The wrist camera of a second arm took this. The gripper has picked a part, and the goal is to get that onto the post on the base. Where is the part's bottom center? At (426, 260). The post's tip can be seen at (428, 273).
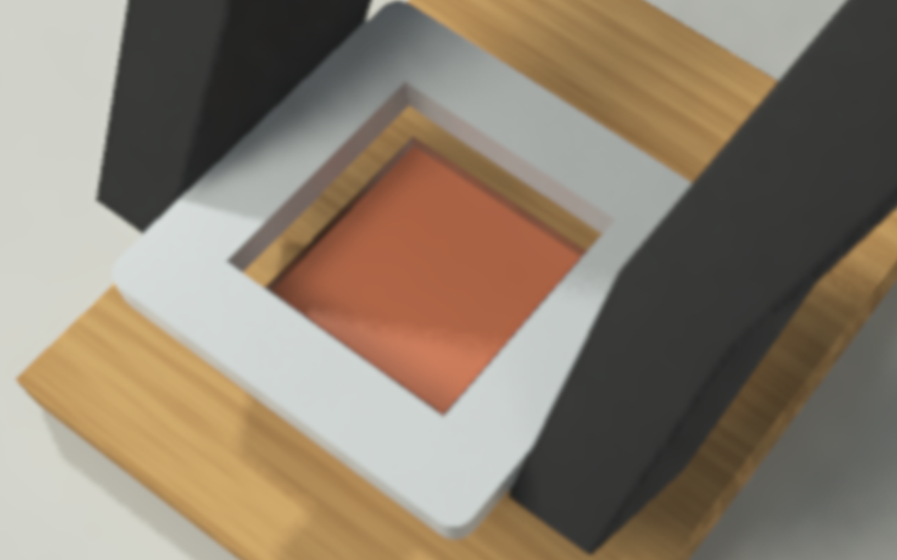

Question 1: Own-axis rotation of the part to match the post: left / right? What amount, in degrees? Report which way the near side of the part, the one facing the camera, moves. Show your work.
Across its bottom, its midline runs from (281, 417) to (556, 120)
Matched to the post, that would run from (281, 417) to (556, 120)
So it's rolled about 0°
Answer: 0°

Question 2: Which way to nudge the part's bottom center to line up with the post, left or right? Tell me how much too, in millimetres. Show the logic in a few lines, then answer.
Bottom at (426, 260), post at (428, 273)
Gap along the axis ≈ 2.5 mm
Pushed straight on, it lands at (428, 273)
Its miss has a component of 0.6 px right
Scale that way ≈ 9.97 px/mm
Offset = 0.6 / 9.97 = 0.1 mm
Answer: left, 0.1 mm

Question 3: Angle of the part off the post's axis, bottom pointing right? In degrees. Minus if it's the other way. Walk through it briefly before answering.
Bottom at (426, 260)
10 mm back along its center line: (418, 206)
If it were straight, that would be at (417, 205)
The difference has a component of 0.4 px right
At about 10.92 px/mm, that's 0.4 / 10.92 = 0.0 mm
Its back end leans asin(0.0 / 10) = 0° that way
Answer: 0
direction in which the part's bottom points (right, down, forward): [-0.05, 0.39, 0.92]
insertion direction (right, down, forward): [-0.04, 0.39, 0.92]
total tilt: 0°
